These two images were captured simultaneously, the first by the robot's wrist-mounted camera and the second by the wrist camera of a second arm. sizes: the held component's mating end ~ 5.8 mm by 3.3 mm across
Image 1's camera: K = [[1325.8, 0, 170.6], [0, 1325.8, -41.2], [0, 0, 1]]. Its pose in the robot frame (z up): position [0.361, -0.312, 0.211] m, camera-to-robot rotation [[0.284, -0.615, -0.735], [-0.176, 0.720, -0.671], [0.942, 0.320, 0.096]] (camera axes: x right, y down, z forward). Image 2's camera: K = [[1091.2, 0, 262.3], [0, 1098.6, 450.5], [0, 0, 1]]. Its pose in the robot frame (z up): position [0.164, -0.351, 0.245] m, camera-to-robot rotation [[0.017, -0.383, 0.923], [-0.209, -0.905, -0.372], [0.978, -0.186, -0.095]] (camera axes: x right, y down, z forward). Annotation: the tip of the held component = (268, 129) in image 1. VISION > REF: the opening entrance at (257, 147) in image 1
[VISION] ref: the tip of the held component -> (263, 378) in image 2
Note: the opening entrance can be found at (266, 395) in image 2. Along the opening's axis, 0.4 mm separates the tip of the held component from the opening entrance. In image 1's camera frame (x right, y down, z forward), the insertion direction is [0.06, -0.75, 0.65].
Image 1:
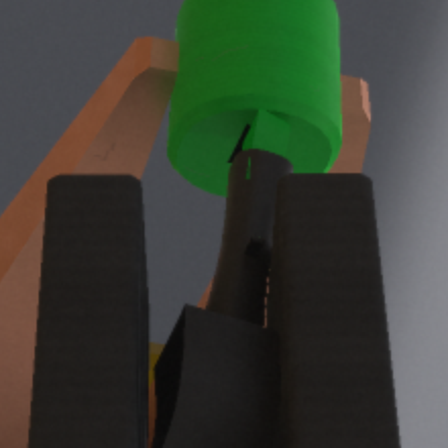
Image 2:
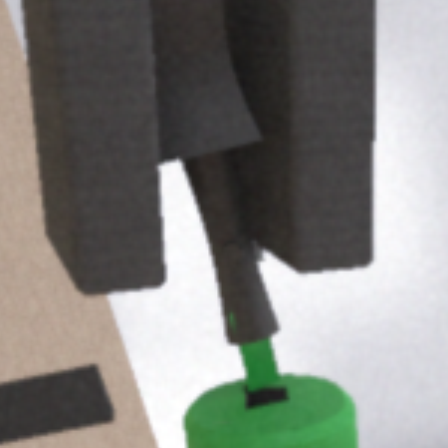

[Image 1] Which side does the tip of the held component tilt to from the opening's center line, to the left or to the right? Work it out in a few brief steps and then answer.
Tip at (268, 129)
20 mm back along its center line: (231, 325)
If it were straight, that would be at (266, 333)
The difference has a component of 34.4 px to the left
At about 12.23 px/mm, that's 34.4 / 12.23 = 2.8 mm
Its tail end leans asin(2.8 / 20) = 8° that way, so its tip points to the right
=> Right
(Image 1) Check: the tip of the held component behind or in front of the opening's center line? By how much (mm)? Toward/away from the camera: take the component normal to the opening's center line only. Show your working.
Image 1: tip at (268, 129), opening at (257, 147)
Image 2: tip at (263, 378), opening at (266, 395)
Let g be the gap along the axis, d the offset away from image 1's camera, and s the offset to the right in image 1
s ≈ 1.0 mm
In image 1 it looks -1.7 mm out along the axis: 0.84 g + 0.54 d = -1.7
In image 2 it looks 1.6 mm out along the axis: 0.94 g - 0.32 d + 0.09 s = 1.6
Solving: g = 0.3 mm, d = -3.7 mm
=> 3.7 mm in front
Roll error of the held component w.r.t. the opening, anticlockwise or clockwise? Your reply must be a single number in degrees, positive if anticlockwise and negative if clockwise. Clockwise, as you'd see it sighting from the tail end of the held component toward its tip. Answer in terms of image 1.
1
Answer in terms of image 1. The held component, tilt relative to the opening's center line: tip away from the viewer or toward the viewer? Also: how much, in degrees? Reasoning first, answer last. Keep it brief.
If it were straight, the held component would be seen about 56° from end-on
It's seen about 54° from end-on
Its tail end leans 56 - 54 = 2° toward the viewer, so its tip points away from the viewer
=> 2° away
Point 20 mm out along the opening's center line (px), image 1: (253, 348)
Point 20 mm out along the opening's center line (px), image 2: (246, 179)
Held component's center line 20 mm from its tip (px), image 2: (213, 174)
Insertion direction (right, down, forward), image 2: [0.09, 0.92, 0.38]
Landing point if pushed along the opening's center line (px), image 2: (264, 382)
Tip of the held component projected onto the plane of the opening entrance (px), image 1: (268, 125)
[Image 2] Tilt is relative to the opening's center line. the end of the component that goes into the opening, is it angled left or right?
right
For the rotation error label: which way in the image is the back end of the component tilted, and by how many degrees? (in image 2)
Left, 8°
